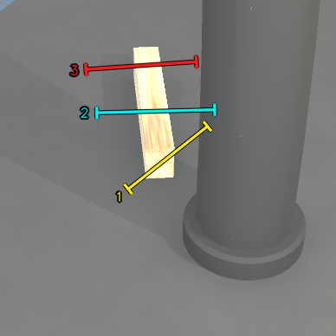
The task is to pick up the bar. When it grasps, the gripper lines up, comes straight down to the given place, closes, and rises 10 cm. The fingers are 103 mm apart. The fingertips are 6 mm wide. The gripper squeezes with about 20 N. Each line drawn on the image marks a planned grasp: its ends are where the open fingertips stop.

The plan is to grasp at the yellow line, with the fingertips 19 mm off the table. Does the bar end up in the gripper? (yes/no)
no
